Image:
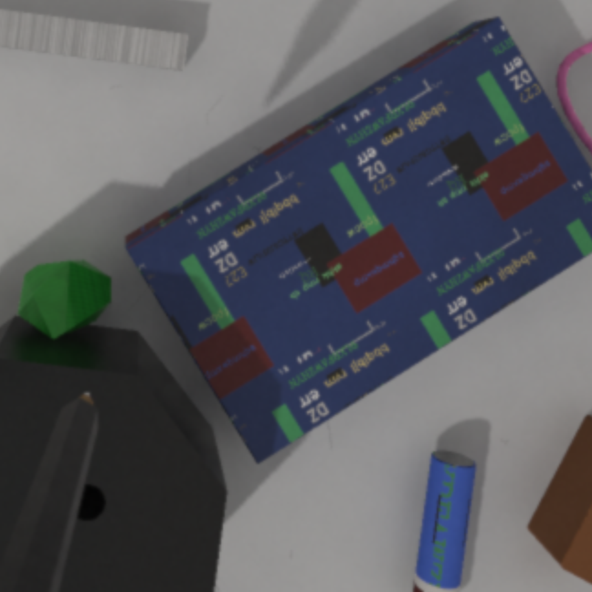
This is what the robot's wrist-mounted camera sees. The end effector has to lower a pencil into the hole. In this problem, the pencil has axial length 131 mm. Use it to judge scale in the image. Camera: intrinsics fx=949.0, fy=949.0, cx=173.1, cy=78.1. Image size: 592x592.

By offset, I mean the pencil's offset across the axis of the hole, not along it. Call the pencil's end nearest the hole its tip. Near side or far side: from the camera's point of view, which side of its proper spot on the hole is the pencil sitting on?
Near side
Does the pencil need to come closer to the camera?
No.
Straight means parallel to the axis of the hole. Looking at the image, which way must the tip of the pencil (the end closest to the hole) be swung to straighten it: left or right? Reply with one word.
left
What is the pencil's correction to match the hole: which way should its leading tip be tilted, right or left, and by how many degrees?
Left, 2 degrees
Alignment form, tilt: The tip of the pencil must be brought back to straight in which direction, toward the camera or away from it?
The tip must be brought back 3° toward the camera.
